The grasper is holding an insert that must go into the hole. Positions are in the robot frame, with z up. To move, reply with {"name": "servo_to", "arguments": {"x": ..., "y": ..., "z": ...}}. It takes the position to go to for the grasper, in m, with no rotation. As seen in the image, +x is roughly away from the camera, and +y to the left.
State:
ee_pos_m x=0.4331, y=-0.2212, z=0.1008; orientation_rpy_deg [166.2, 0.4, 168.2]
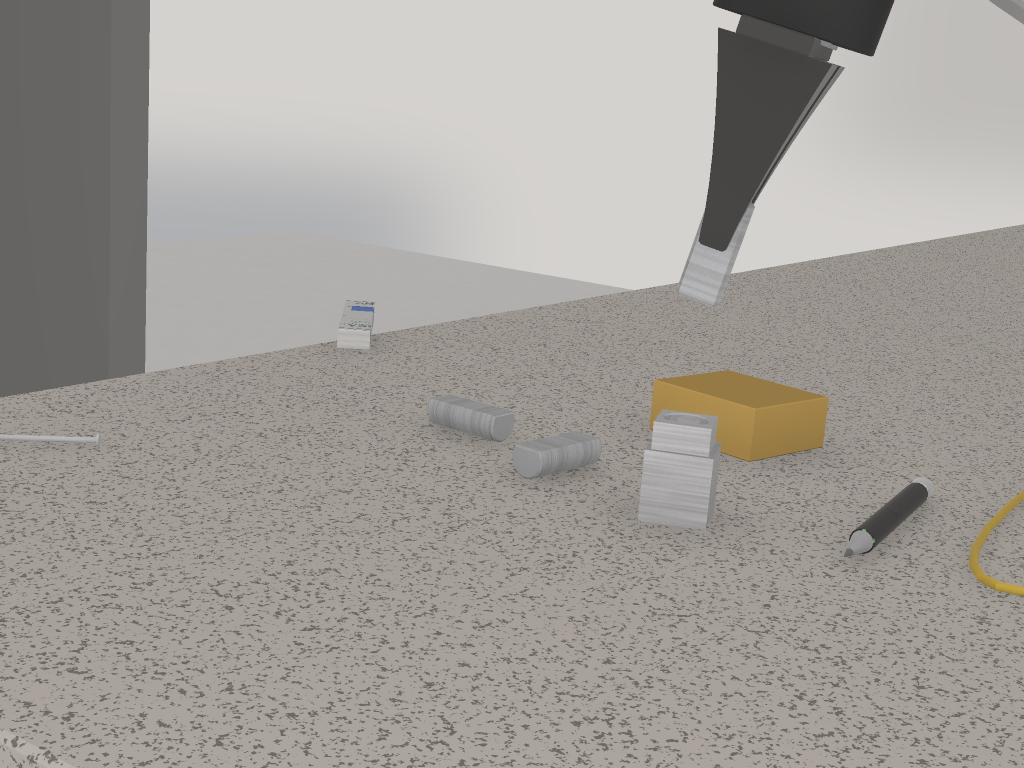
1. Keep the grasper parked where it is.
{"name": "servo_to", "arguments": {"x": 0.4331, "y": -0.2212, "z": 0.1008}}
